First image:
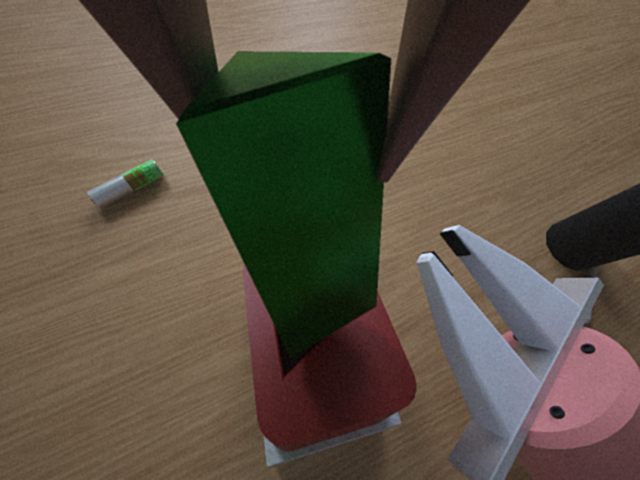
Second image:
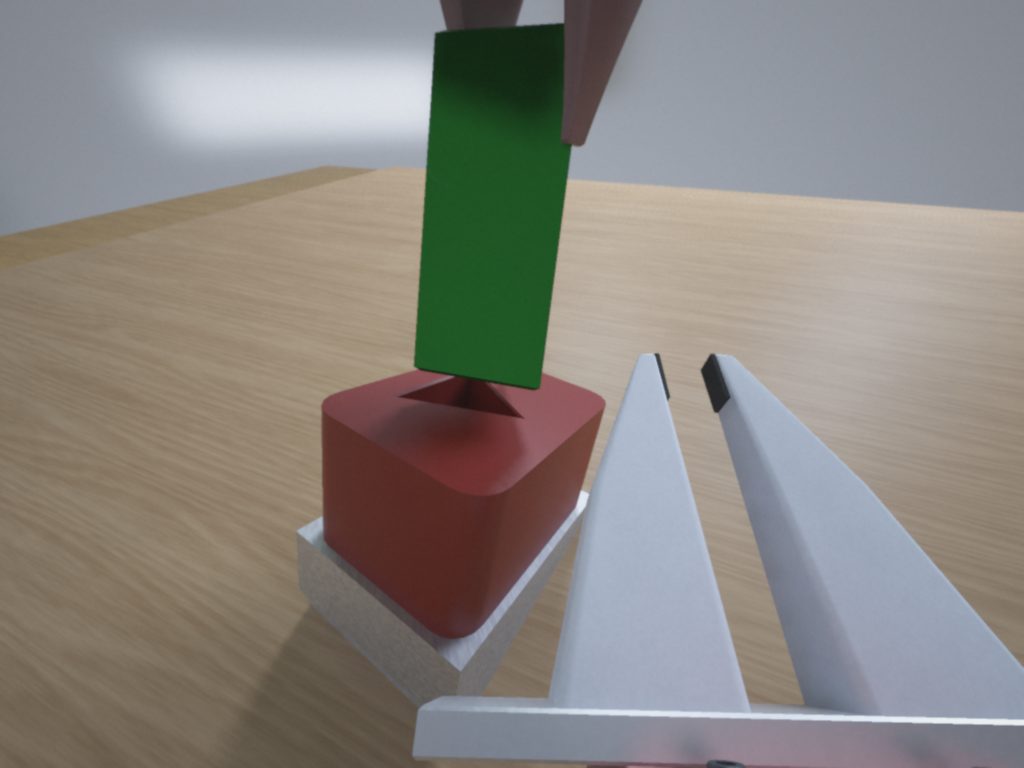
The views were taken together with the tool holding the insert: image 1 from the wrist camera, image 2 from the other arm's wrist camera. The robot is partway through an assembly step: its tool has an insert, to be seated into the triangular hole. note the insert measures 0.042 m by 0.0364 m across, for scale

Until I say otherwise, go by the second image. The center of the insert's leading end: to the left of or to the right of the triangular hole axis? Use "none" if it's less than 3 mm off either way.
Right
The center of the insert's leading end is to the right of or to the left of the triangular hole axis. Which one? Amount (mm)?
Right, 7.0 mm
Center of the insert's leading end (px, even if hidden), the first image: (321, 310)
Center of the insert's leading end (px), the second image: (487, 374)
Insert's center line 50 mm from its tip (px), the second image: (503, 219)
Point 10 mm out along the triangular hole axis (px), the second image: (467, 366)
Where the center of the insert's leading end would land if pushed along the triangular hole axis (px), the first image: (320, 319)
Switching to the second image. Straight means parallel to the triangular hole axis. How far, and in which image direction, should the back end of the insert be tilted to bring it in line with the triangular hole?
3° to the right
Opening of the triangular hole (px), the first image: (301, 322)
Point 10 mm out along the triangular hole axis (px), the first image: (301, 313)
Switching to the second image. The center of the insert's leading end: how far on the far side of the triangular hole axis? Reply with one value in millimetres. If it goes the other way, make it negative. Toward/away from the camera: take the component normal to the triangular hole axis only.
-5.6
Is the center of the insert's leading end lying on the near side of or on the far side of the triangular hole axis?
Near side
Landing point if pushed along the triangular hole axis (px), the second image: (483, 401)
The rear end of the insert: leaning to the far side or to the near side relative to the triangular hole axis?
Far side
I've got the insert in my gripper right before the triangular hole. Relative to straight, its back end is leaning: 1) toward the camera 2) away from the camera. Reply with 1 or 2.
2
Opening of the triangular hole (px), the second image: (464, 391)
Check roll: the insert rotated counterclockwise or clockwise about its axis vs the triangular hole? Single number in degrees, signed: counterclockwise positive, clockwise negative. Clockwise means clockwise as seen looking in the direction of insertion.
-15
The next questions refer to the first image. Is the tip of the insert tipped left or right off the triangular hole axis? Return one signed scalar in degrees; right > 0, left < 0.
10
